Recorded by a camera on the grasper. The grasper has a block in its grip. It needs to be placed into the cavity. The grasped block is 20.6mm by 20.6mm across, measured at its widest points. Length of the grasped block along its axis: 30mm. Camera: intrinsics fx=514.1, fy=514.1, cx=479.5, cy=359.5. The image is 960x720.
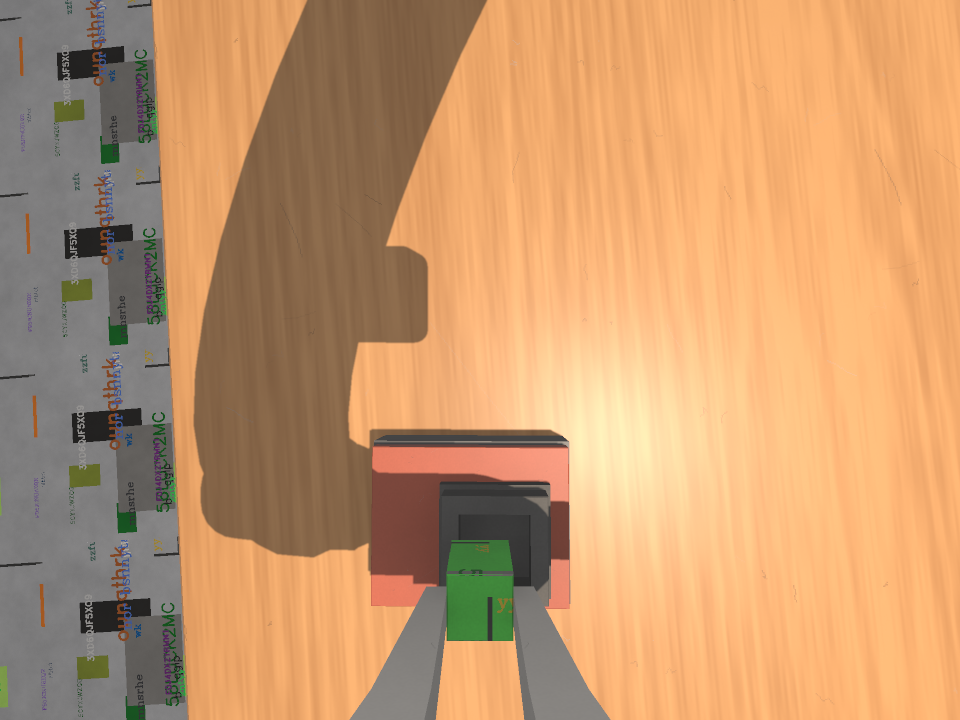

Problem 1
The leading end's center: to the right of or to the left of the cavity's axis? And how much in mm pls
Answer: 5 mm left

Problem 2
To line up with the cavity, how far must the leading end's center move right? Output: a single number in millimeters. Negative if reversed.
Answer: 5

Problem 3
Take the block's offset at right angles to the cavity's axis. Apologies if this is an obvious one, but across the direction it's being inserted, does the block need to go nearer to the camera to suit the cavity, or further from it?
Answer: nearer

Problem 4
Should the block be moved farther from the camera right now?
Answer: No

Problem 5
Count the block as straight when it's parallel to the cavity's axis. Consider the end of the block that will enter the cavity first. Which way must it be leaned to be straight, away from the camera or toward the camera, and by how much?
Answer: Away from the camera, 2°

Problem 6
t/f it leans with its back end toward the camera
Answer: false
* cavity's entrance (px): (494, 551)
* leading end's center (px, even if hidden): (479, 567)
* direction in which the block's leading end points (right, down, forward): [0.00, 0.00, 1.00]
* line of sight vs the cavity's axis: 18 deg
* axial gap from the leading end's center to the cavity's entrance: 6 mm
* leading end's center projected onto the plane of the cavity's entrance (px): (480, 561)
